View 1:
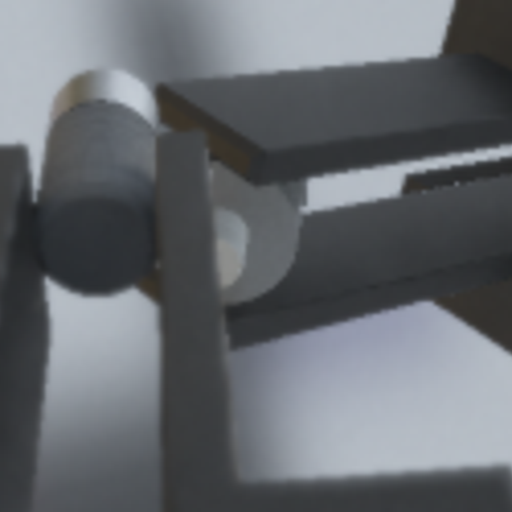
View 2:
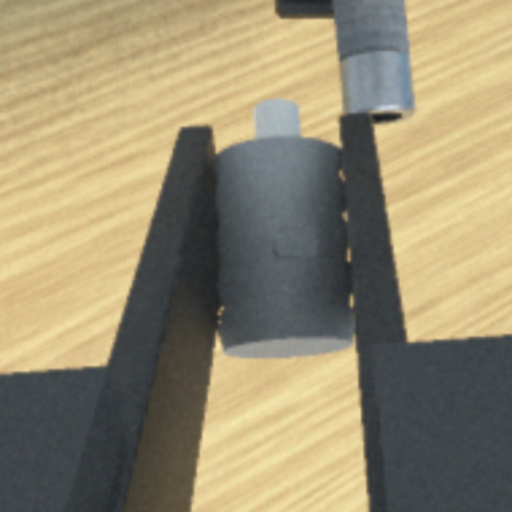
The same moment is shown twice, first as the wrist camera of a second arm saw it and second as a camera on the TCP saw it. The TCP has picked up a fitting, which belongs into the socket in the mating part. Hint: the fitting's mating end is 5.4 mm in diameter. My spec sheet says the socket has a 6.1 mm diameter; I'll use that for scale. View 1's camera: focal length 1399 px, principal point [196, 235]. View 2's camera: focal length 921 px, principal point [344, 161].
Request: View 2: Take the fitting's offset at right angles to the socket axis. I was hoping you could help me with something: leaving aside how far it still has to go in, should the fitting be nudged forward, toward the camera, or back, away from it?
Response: back
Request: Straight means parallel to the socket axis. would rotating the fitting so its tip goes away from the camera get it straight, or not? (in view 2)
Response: no
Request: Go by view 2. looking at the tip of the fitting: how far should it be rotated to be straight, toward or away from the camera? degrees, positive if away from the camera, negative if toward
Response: -9°
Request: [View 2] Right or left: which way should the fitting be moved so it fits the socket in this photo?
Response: right
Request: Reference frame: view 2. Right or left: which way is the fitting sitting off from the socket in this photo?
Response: left
